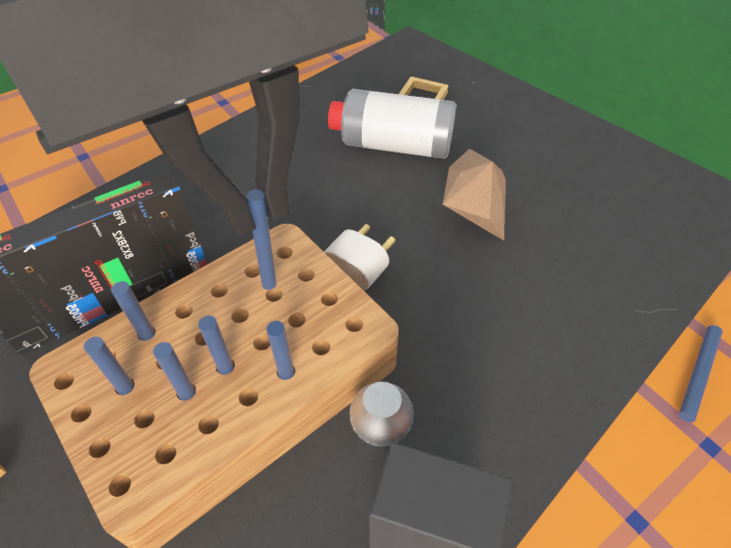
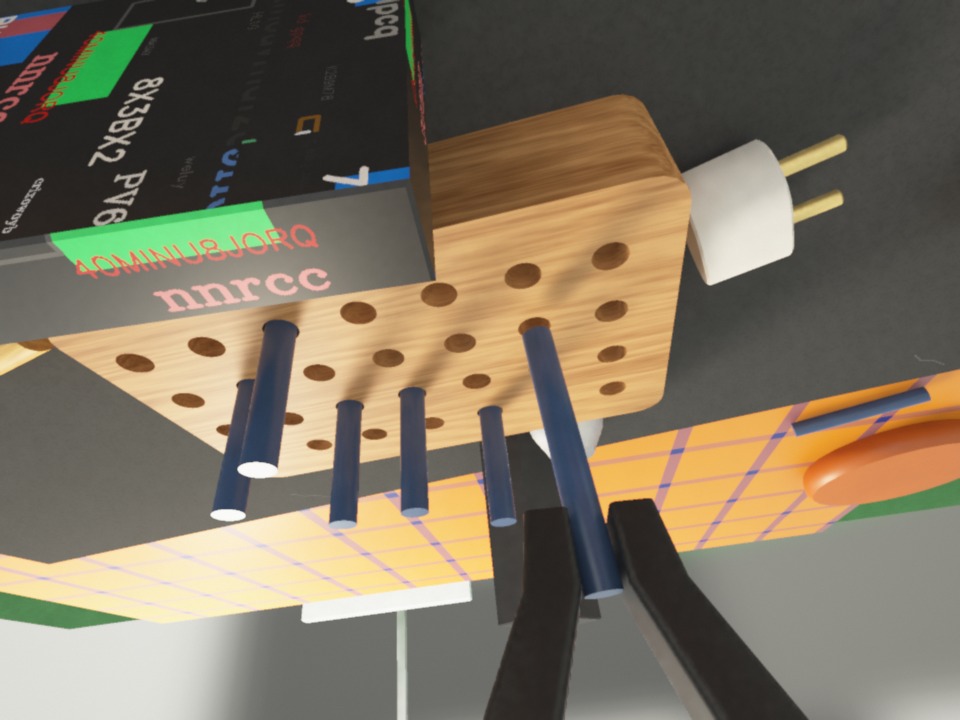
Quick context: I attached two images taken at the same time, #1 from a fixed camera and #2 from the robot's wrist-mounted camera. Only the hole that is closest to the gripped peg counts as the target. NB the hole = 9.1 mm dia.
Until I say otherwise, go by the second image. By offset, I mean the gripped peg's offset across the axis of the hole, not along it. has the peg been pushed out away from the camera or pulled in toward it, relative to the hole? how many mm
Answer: pulled in toward the camera, 3.7 mm
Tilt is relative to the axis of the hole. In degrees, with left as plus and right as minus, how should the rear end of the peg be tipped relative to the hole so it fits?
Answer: +3°
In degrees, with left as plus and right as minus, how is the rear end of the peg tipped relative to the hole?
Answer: -3°
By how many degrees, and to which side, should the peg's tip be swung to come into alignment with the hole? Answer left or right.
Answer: 3 degrees, right
